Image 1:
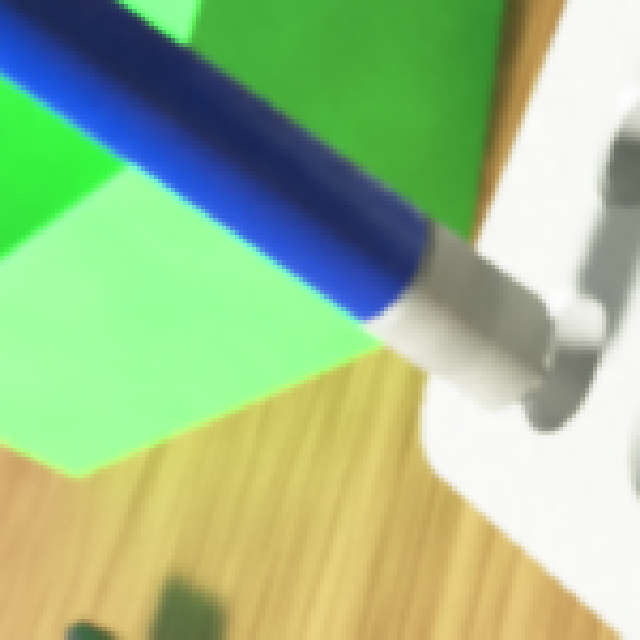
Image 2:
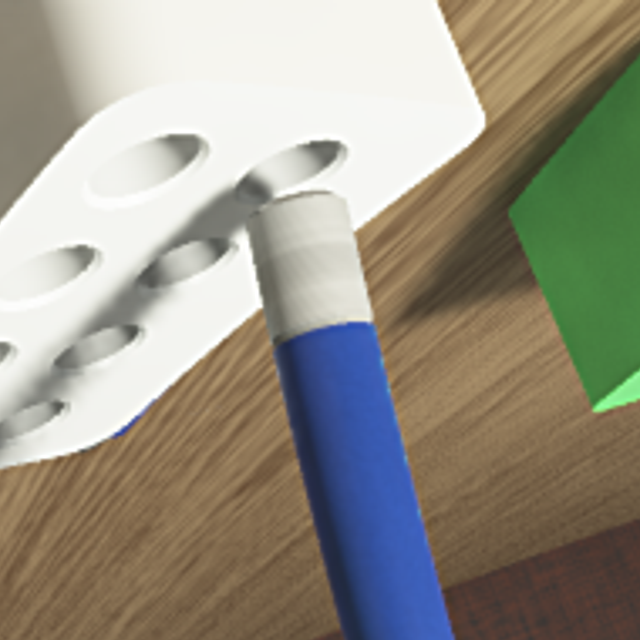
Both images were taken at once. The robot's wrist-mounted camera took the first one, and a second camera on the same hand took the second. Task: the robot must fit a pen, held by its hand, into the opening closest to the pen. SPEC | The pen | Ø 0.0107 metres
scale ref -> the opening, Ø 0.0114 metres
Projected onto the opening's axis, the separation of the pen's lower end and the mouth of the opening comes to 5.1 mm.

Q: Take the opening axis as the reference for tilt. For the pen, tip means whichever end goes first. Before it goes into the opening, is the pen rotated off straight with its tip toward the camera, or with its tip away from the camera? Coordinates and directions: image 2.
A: It's rotated with its tip toward the camera.

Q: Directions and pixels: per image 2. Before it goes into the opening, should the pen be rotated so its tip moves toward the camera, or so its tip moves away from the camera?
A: It should be rotated so its tip moves away from the camera.

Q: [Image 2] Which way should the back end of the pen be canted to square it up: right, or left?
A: It should be canted right.

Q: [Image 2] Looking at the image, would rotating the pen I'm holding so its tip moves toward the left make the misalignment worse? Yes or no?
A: No

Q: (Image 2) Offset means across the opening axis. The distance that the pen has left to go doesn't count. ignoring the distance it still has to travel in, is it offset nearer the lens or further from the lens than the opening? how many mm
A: nearer the lens, 3.0 mm

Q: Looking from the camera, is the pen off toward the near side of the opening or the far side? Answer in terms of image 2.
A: Near side

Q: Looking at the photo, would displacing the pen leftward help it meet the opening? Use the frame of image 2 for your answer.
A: No

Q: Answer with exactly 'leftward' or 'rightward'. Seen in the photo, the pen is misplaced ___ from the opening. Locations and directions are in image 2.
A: leftward
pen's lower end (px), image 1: [520, 357]
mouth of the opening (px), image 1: [560, 357]
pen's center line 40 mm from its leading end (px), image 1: [151, 99]
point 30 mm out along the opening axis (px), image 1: [263, 213]
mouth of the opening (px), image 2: [291, 173]
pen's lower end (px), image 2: [294, 206]
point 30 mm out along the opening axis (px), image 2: [390, 420]
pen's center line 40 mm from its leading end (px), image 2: [382, 576]
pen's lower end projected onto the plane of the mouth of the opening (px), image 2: [279, 166]
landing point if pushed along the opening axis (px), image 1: [570, 382]

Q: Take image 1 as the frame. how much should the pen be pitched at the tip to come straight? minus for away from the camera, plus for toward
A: +4°

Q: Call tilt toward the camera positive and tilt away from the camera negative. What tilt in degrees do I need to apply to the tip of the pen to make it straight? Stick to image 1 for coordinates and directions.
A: +4°

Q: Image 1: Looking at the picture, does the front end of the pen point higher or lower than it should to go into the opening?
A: lower

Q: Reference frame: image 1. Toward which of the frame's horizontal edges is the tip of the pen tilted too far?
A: Toward the bottom edge
